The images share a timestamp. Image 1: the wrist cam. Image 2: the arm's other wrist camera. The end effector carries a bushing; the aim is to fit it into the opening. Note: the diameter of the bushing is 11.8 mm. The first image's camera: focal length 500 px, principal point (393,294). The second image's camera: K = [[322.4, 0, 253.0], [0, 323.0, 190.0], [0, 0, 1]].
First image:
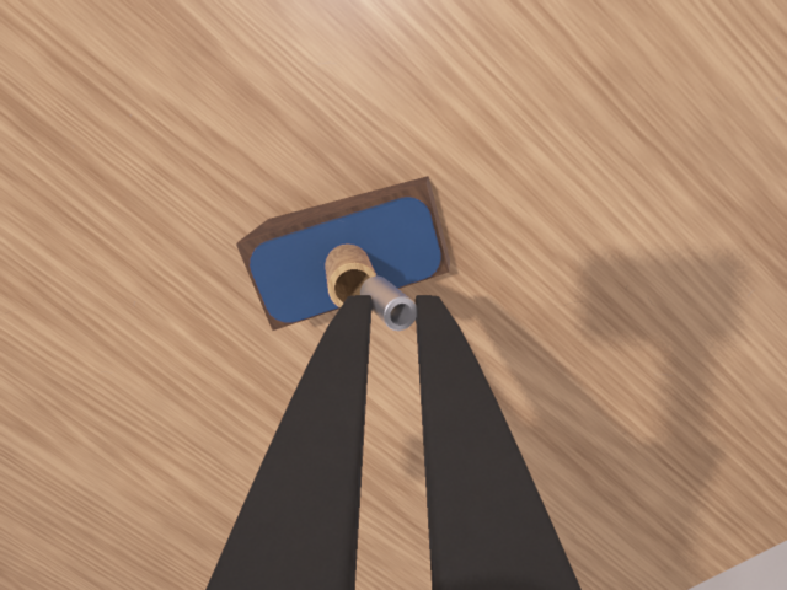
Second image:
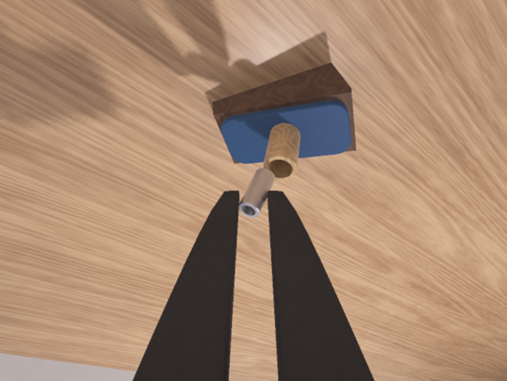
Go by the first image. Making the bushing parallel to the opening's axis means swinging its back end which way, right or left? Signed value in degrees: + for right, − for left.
-11
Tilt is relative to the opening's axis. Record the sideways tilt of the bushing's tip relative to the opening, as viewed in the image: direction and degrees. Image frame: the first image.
Left, 11°
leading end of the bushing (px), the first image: (375,291)
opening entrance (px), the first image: (353,287)
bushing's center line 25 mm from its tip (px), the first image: (399,313)
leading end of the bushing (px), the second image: (265,176)
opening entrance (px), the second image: (279,169)
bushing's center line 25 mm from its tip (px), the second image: (249,209)
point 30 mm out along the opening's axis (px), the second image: (273,209)
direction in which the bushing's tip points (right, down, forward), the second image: [0.35, -0.70, 0.62]
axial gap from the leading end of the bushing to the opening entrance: 6.6 mm
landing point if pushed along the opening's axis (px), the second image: (266,168)
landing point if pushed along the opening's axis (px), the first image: (373,285)
